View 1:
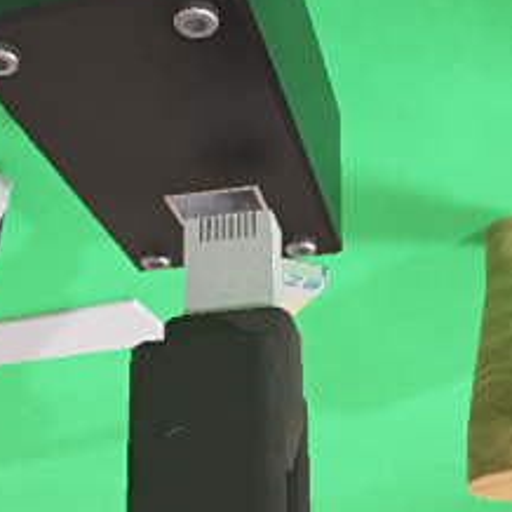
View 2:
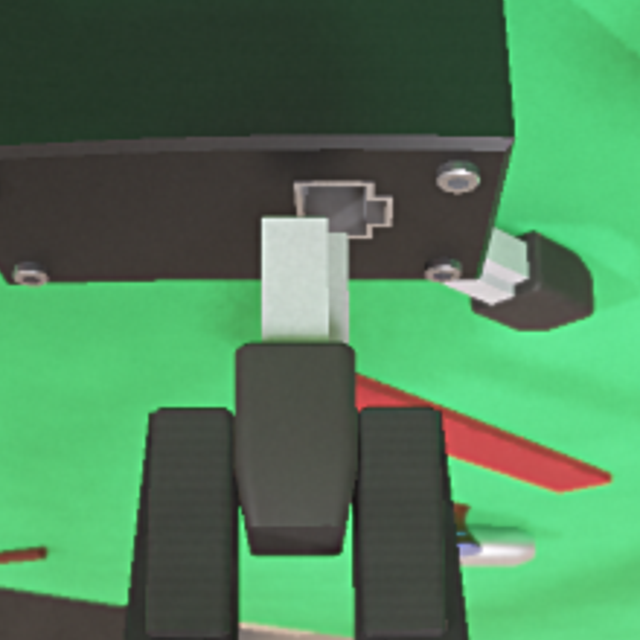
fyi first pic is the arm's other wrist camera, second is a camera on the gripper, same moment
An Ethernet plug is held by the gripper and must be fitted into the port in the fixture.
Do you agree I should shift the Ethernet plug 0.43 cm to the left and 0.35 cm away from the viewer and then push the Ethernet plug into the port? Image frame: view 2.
No. That move goes the wrong way. Tilt the Ethernet plug's tail end 2° away from the viewer, pivoting on its tip. Roll it 3° anticlockwise, as seen from its tail end. Move the Ethernet plug 0.43 cm to the right and 0.35 cm away from the viewer. Then push it straight in.
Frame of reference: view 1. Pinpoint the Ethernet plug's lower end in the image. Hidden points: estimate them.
(233, 224)
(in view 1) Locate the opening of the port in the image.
(218, 206)
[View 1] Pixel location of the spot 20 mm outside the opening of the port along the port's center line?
(211, 335)
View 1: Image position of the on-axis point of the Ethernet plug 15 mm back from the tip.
(233, 327)
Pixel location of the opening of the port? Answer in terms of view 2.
(334, 211)
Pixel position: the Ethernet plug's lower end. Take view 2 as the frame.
(294, 242)
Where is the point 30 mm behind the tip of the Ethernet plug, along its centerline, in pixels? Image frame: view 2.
(295, 512)
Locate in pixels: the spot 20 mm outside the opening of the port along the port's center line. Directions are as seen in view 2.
(333, 378)
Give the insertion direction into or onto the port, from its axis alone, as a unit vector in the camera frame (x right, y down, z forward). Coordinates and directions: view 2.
[0.02, -0.97, 0.24]
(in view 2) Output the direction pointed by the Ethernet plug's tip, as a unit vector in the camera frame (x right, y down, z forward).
[0.00, -0.96, 0.28]
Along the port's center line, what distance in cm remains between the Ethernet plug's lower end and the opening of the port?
0.57 cm
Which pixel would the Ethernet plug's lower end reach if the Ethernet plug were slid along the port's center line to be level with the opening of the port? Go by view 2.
(295, 196)
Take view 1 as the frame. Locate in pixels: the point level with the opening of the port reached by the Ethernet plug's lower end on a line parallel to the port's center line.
(234, 188)
